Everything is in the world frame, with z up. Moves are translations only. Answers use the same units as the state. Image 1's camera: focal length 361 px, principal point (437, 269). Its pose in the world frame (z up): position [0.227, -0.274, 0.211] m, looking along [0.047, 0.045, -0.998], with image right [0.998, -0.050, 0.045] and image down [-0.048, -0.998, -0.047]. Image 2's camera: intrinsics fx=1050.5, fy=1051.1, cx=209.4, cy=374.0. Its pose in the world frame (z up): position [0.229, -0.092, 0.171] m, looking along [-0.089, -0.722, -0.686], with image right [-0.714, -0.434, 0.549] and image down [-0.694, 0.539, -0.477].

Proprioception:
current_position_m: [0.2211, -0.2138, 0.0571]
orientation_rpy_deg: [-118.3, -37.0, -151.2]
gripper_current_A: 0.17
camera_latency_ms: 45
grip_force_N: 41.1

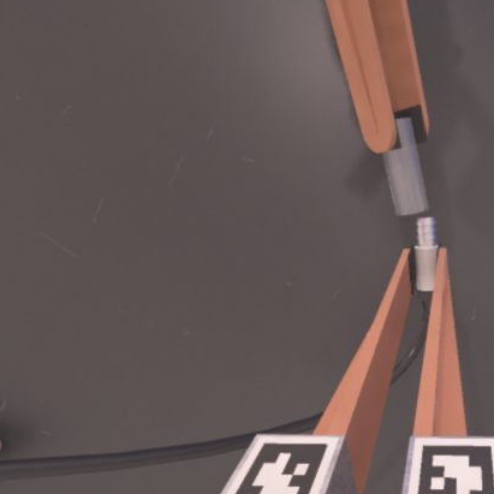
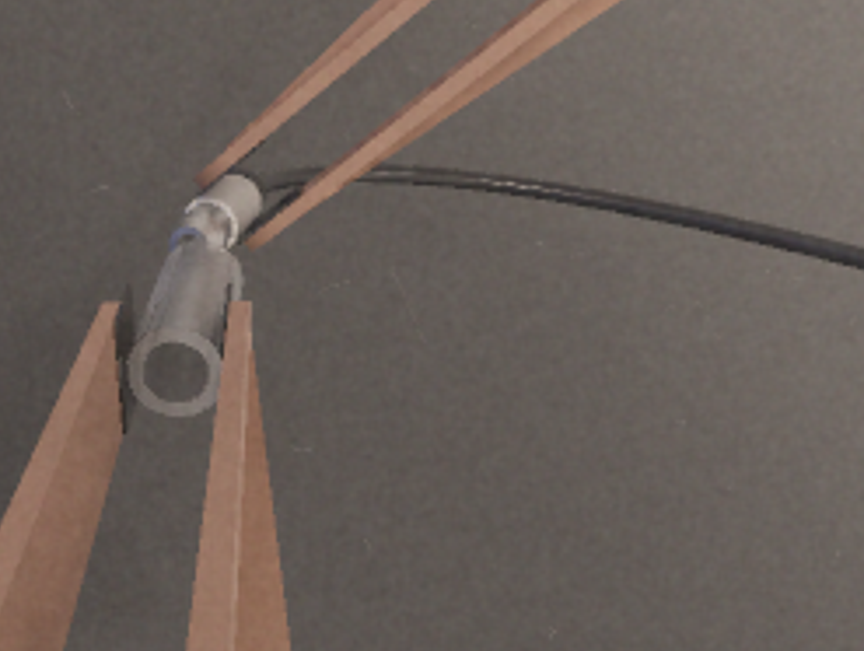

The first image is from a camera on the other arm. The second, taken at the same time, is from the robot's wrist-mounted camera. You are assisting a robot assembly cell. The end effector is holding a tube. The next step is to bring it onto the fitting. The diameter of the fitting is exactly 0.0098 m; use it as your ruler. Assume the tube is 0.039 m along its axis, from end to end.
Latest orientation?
[-118.3, -37.0, -151.2]
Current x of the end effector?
0.2211 m
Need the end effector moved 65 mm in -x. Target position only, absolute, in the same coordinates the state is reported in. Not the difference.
[0.1561, -0.2138, 0.0571]
